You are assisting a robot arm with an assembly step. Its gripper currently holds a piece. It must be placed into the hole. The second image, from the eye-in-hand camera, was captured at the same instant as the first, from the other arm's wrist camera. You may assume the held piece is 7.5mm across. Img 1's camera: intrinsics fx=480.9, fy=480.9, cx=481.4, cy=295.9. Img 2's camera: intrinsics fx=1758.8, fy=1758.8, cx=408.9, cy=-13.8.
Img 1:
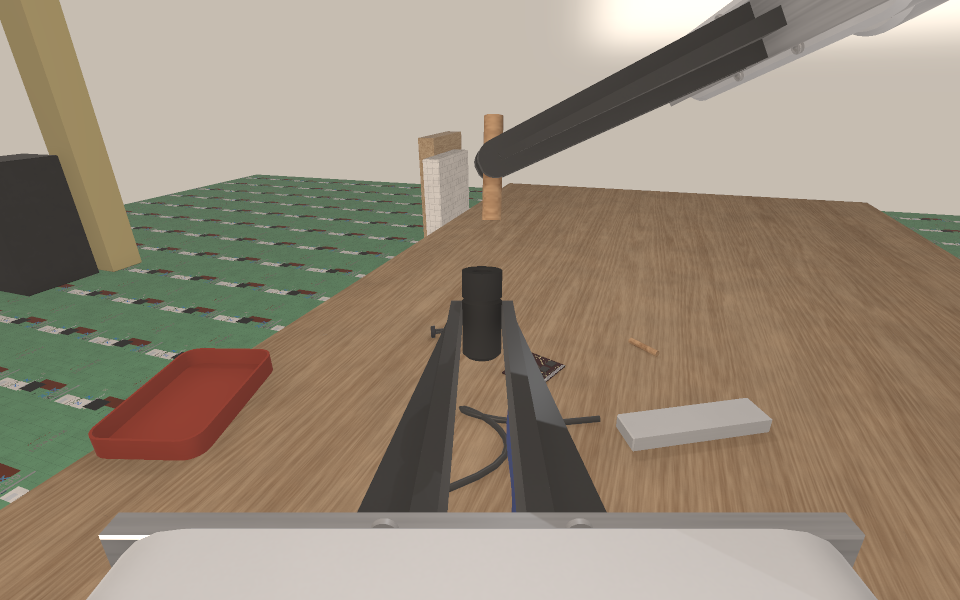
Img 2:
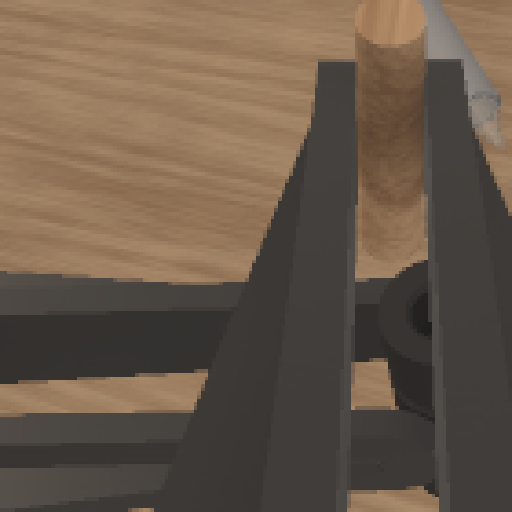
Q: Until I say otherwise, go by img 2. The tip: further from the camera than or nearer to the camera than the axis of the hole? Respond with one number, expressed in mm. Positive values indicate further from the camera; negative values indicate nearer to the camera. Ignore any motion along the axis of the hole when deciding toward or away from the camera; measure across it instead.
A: -2.6

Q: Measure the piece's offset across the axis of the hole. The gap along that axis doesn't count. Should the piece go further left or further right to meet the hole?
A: right

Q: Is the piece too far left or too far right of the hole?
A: left

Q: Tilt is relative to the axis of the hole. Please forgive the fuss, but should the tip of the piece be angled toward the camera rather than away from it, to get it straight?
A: Yes

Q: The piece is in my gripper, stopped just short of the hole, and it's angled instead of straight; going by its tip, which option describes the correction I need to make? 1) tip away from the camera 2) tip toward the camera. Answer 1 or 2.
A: 2

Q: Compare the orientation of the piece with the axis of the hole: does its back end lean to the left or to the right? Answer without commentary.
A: right

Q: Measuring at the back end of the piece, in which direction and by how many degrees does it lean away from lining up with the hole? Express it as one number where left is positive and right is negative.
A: -6°
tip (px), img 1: [491, 220]
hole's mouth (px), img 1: [482, 270]
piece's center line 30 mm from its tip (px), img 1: [493, 141]
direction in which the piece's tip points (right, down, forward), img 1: [-0.02, 0.99, 0.14]
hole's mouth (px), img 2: [441, 309]
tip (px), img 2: [391, 236]
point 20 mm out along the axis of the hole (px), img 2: [425, 217]
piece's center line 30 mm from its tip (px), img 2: [390, 77]
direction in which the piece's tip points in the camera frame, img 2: [0.00, 0.68, 0.73]
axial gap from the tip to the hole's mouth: 20.9 mm
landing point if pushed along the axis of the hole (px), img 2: [410, 332]
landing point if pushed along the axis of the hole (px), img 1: [491, 271]

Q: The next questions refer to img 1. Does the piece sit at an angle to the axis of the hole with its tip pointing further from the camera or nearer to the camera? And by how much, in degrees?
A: nearer, 6 degrees

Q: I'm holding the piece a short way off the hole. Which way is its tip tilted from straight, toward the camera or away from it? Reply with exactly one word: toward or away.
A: toward
